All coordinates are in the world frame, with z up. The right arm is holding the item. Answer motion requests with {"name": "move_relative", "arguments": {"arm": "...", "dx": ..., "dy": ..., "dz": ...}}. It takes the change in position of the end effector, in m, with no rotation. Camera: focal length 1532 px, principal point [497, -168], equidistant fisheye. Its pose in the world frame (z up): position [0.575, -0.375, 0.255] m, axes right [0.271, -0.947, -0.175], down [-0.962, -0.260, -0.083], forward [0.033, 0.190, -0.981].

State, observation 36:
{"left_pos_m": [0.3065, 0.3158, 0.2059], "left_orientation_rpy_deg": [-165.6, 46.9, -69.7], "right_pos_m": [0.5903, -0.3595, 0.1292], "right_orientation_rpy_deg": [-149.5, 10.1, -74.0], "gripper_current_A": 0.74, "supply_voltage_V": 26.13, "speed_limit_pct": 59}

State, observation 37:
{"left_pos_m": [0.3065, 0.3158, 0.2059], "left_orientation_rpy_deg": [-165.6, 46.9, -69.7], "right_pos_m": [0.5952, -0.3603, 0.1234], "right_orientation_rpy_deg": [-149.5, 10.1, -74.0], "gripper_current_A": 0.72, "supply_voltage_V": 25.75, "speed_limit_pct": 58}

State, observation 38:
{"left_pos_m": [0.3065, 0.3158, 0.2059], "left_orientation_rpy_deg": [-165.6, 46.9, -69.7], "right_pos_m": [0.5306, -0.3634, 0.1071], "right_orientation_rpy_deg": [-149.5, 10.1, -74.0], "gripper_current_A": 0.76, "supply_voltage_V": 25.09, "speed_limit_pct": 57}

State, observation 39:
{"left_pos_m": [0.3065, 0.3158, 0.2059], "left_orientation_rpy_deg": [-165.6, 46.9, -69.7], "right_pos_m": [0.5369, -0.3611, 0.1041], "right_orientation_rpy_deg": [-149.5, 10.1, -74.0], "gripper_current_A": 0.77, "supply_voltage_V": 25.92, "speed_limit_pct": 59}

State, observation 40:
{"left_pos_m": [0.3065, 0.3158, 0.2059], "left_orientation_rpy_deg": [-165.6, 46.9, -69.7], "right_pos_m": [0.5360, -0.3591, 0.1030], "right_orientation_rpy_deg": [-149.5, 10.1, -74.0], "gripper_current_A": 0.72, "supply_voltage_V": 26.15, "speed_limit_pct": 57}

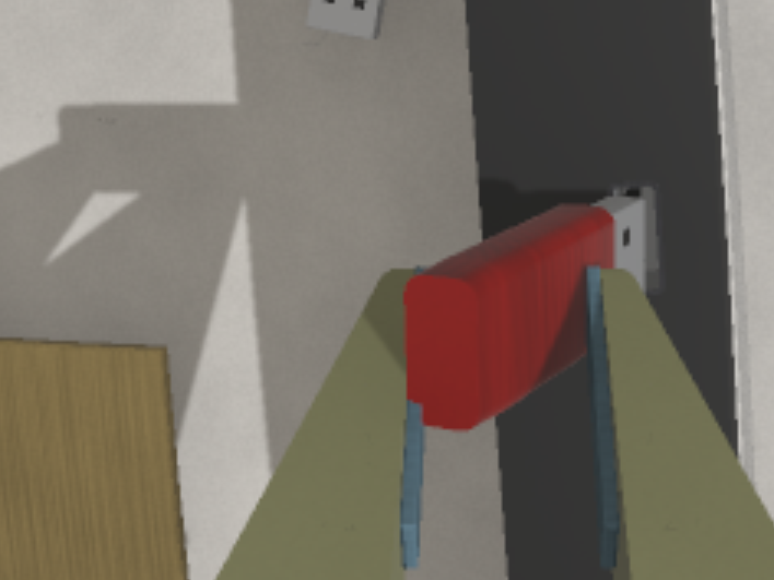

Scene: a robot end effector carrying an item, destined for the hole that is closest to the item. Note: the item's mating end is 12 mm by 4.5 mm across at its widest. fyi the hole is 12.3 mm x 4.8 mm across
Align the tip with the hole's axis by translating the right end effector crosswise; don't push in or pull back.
{"name": "move_relative", "arguments": {"arm": "right", "dx": 0.0004, "dy": -0.0006, "dz": 0.0000}}

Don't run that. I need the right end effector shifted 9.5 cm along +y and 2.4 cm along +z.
{"name": "move_relative", "arguments": {"arm": "right", "dx": 0.0000, "dy": 0.0950, "dz": 0.0240}}
